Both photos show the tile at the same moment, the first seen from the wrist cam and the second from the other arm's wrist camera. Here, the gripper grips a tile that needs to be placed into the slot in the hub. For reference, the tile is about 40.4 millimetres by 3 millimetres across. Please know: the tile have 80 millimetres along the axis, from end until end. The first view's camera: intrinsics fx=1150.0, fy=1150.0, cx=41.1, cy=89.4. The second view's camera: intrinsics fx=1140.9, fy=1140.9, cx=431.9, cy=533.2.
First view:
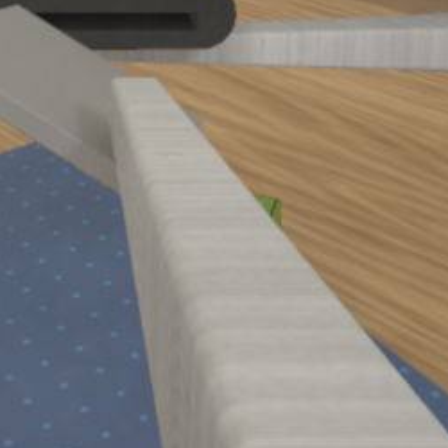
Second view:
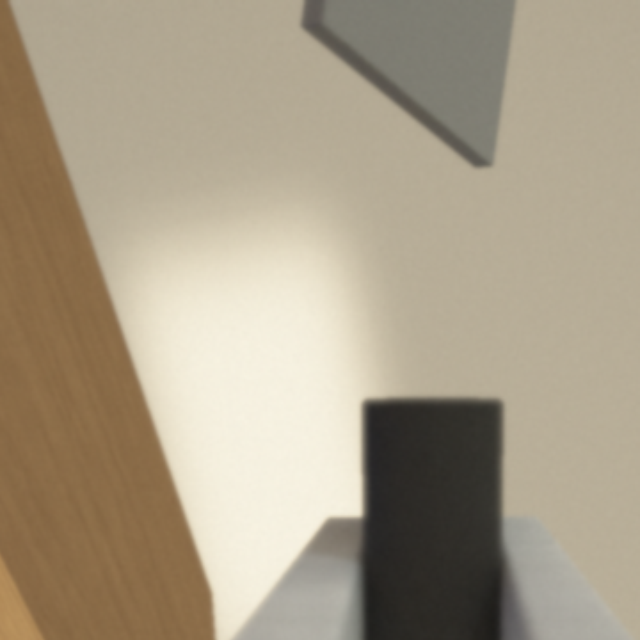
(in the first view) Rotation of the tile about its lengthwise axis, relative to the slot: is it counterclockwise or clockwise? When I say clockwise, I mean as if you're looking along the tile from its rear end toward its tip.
clockwise
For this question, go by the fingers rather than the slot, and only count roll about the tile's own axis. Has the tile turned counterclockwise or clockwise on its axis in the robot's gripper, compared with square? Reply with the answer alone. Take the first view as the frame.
clockwise
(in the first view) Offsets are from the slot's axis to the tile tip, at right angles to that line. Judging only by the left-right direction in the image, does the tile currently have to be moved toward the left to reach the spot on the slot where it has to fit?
No
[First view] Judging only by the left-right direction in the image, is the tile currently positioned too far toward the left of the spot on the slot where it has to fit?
Yes
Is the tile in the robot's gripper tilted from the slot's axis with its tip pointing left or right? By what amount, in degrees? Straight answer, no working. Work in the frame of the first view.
right, 8°
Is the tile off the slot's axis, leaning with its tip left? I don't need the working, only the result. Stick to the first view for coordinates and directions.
no
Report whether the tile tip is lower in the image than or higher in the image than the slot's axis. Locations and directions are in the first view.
lower
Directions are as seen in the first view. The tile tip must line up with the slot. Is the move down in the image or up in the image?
up
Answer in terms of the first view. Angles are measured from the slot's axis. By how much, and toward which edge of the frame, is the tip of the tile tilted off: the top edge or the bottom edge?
8° toward the bottom edge
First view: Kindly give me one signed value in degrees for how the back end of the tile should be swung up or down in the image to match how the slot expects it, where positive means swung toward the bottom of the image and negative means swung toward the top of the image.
+8°
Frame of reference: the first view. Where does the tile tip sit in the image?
(105, 68)
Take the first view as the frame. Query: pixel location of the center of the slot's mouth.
(102, 21)
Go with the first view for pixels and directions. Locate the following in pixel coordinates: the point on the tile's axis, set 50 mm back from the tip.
(76, 103)
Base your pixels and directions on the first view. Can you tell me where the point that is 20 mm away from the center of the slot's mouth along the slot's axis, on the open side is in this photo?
(107, 41)
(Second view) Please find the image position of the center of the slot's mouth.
(422, 401)
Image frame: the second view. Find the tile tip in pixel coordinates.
(408, 106)
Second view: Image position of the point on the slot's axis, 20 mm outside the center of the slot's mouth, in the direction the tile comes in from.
(421, 238)
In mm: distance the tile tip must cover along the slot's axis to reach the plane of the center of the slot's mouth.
36.2 mm
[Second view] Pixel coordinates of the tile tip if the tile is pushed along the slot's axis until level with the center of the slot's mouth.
(408, 401)
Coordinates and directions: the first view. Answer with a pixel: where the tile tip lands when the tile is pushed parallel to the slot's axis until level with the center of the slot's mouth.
(96, 29)
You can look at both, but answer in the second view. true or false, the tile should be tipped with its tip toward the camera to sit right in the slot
false
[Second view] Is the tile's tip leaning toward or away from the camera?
It's leaning toward the camera.
